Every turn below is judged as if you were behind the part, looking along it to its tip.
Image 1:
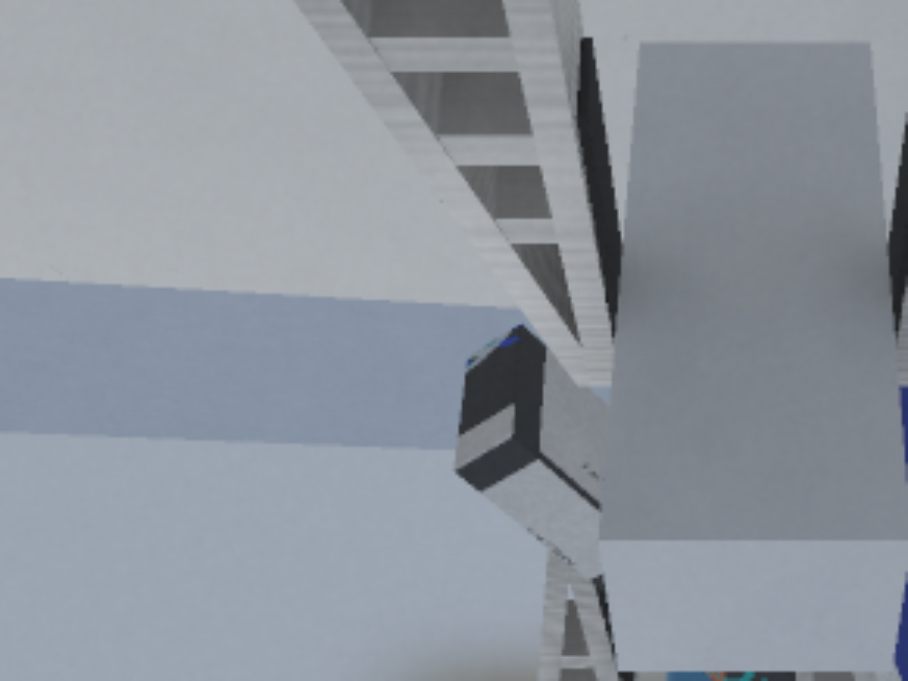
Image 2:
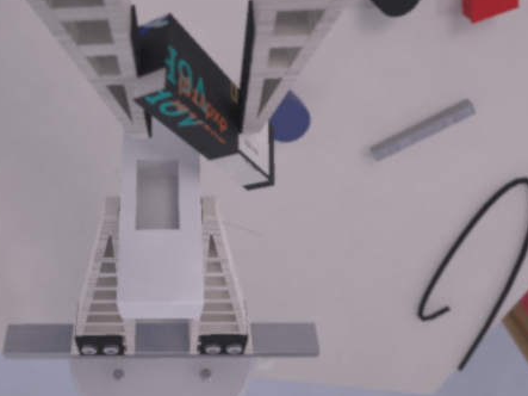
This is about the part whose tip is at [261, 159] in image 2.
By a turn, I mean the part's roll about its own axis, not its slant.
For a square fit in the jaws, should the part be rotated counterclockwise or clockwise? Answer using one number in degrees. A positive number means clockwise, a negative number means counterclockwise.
-4
